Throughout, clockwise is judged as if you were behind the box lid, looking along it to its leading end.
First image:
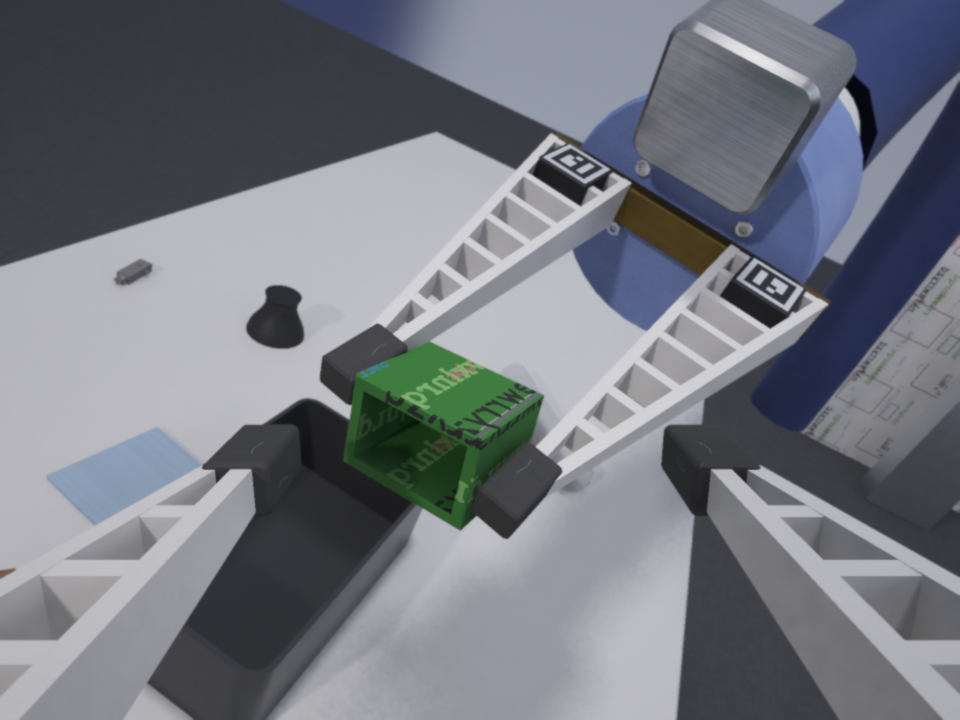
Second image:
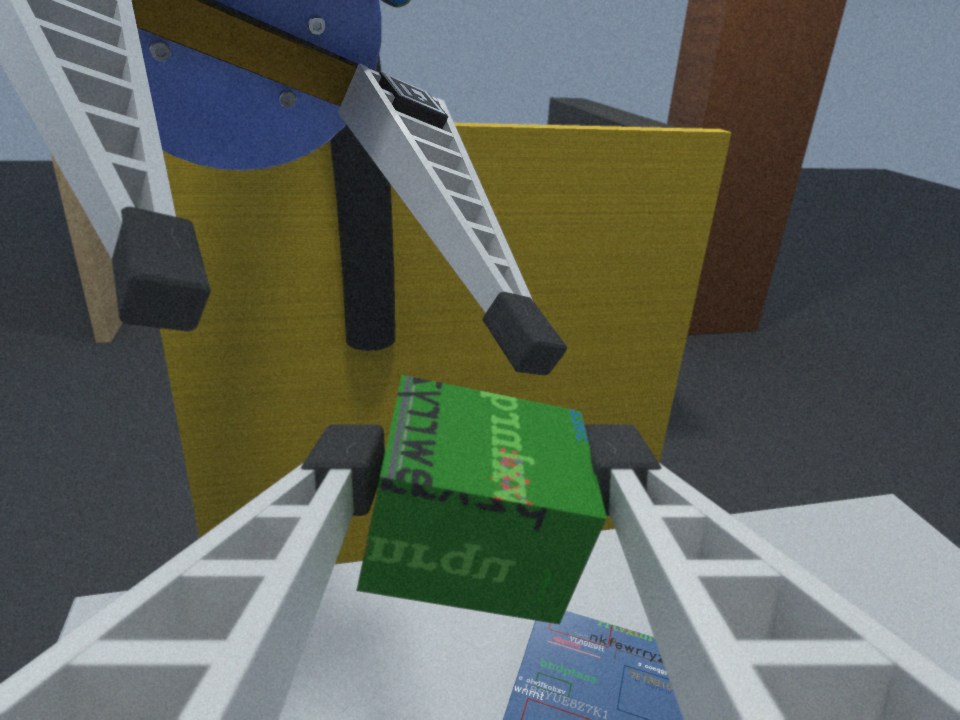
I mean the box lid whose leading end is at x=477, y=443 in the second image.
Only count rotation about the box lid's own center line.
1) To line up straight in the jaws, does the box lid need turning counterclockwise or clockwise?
counterclockwise
